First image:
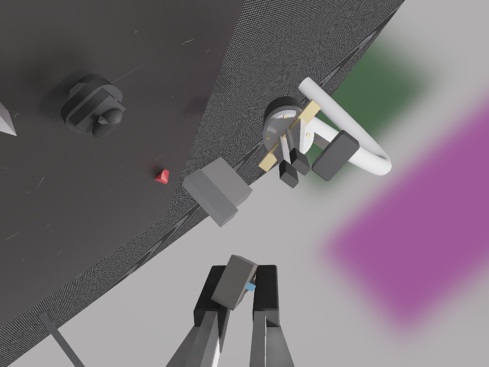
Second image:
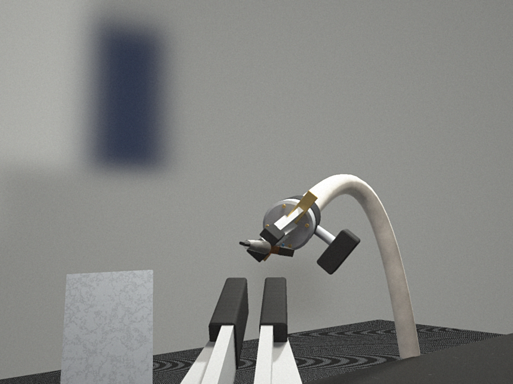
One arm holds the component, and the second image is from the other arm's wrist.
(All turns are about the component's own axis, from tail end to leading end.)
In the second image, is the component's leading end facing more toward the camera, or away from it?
Toward

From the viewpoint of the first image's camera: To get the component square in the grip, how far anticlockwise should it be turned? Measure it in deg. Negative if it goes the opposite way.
+26.1
